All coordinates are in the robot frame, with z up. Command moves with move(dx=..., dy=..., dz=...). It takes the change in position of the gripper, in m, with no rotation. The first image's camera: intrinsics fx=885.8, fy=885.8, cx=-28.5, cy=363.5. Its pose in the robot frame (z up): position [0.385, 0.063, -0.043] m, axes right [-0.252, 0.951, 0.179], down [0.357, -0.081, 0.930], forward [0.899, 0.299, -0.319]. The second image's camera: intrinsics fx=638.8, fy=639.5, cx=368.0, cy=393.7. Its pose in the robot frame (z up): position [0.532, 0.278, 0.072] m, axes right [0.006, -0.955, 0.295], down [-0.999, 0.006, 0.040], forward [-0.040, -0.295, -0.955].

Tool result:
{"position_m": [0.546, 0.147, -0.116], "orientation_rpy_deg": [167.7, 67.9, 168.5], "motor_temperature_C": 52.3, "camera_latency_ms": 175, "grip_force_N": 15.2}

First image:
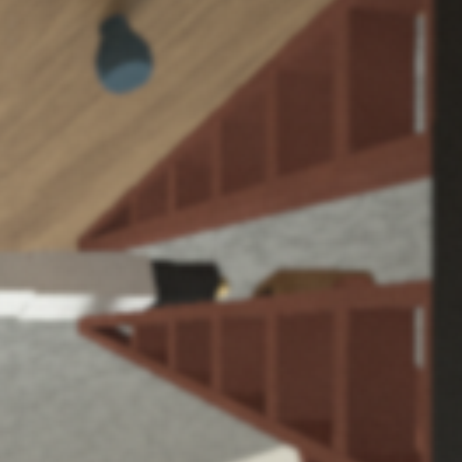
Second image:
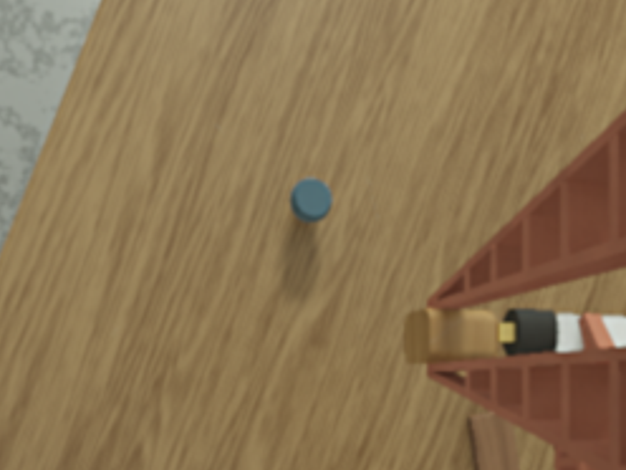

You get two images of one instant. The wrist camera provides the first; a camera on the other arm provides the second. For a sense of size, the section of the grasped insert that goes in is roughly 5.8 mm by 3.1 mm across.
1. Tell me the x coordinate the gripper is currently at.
0.546
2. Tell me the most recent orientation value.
[167.7, 67.9, 168.5]
